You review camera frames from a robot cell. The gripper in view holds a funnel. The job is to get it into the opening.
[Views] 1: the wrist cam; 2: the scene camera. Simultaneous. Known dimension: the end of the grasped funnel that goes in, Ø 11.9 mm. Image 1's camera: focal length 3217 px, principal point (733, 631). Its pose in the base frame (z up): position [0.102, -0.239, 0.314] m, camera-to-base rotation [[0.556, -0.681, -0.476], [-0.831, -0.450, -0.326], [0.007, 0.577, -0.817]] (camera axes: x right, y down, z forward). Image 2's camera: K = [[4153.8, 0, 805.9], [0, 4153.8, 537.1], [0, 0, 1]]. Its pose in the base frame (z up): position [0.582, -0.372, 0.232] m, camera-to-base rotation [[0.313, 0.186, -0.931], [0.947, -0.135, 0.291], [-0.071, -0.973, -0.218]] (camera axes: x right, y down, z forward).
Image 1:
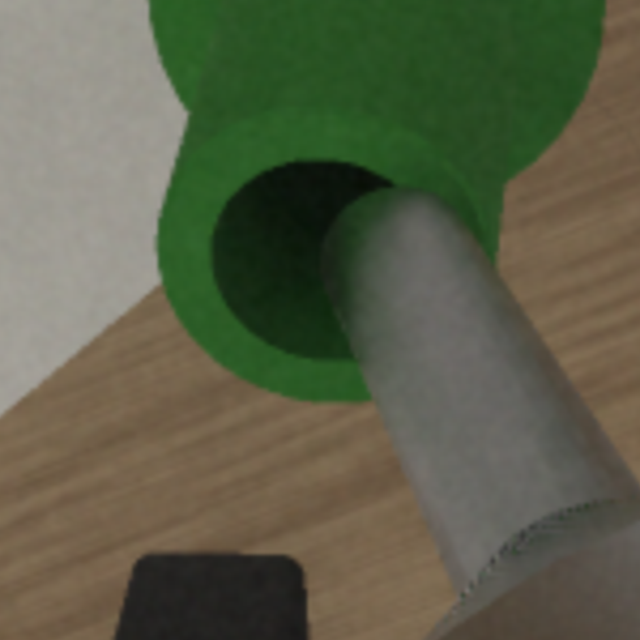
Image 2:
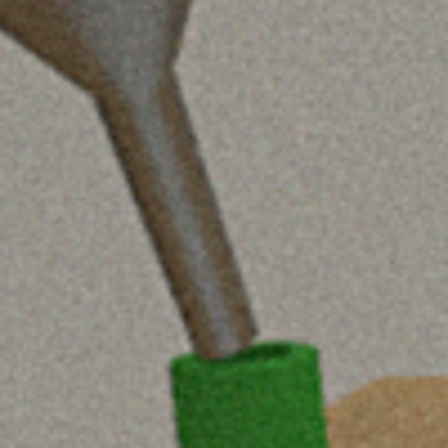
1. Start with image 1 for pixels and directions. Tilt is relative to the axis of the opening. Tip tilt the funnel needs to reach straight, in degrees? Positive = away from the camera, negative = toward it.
-5°
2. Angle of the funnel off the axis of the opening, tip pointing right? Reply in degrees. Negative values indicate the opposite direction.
-18
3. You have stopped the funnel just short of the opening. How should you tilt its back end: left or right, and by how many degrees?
Left, 18°
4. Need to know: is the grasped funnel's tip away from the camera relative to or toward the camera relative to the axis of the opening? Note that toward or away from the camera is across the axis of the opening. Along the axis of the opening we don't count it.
toward
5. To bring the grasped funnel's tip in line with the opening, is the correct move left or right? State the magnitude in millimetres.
left, 4.2 mm
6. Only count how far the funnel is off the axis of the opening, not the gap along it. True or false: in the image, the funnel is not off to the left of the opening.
True
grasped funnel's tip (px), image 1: (395, 256)
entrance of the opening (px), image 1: (325, 262)
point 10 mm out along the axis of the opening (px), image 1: (309, 342)
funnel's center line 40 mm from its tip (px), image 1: (580, 598)
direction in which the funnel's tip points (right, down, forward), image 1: [-0.32, -0.54, 0.78]
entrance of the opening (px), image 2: (243, 354)
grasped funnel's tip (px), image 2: (226, 341)
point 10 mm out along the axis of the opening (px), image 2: (236, 284)
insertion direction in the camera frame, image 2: [0.07, 0.97, 0.22]
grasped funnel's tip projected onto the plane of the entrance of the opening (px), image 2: (228, 361)
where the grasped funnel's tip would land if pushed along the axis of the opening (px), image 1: (398, 234)
